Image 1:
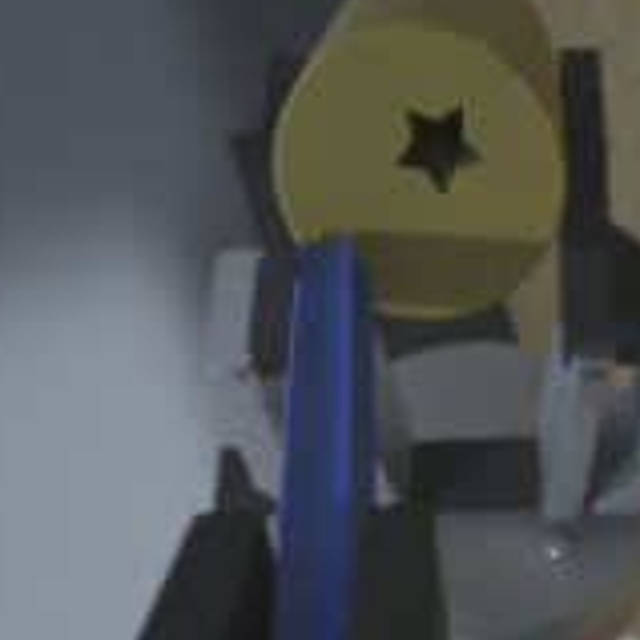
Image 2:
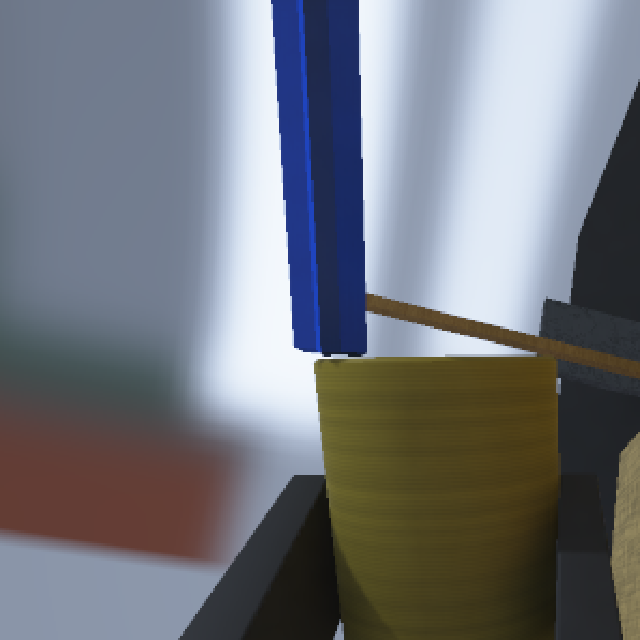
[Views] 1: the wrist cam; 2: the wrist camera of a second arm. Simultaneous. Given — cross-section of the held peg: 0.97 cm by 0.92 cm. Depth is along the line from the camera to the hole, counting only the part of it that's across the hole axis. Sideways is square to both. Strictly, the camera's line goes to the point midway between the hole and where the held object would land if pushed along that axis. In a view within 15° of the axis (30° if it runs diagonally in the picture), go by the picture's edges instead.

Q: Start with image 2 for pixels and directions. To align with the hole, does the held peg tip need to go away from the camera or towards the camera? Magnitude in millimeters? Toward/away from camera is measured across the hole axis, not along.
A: Away, 10 mm
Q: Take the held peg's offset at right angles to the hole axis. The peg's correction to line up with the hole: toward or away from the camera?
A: Away
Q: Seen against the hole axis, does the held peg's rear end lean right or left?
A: Right
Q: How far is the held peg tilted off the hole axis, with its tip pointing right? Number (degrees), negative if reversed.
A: -4
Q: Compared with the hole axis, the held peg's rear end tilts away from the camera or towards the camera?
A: Towards
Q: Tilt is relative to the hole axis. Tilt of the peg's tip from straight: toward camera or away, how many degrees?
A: Away, 7°
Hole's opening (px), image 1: (438, 148)
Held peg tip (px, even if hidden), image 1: (331, 264)
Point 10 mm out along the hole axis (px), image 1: (433, 175)
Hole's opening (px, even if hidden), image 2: (459, 357)
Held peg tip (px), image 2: (335, 353)
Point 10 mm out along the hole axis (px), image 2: (456, 290)
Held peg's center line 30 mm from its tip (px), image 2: (323, 94)
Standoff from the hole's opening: 1 mm
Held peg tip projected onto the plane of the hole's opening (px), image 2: (335, 358)
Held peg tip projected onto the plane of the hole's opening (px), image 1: (332, 262)
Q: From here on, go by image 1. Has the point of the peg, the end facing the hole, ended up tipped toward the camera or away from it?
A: Toward the camera
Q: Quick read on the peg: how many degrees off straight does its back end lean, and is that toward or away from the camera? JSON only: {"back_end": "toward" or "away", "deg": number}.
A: {"back_end": "away", "deg": 4}
